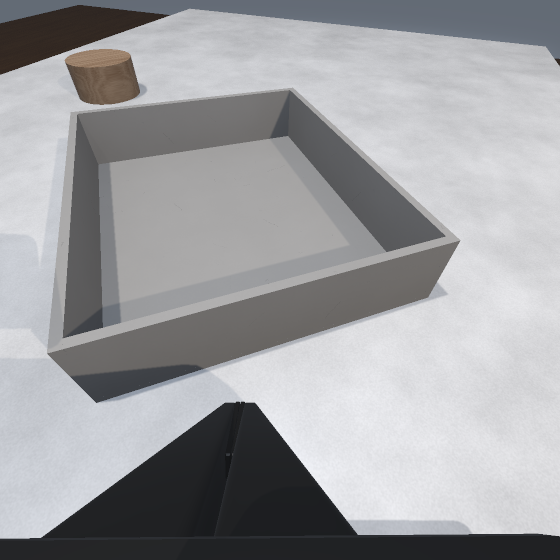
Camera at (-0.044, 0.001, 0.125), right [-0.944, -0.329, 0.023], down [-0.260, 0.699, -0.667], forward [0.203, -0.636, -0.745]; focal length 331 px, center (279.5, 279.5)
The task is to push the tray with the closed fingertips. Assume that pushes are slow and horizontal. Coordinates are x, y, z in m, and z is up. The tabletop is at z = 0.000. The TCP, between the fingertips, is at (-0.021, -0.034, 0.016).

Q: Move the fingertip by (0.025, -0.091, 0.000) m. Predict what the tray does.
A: It slides, and turns counterclockwise by about 10° (seen from above).

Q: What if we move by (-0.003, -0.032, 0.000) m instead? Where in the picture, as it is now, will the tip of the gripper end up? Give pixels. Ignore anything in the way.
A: (281, 335)

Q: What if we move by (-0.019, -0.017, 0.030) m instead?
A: (320, 338)

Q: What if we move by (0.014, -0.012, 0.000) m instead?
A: (217, 366)

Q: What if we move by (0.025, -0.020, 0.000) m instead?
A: (199, 339)

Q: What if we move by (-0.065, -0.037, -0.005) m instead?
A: (444, 380)

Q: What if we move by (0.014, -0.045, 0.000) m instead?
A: (254, 298)
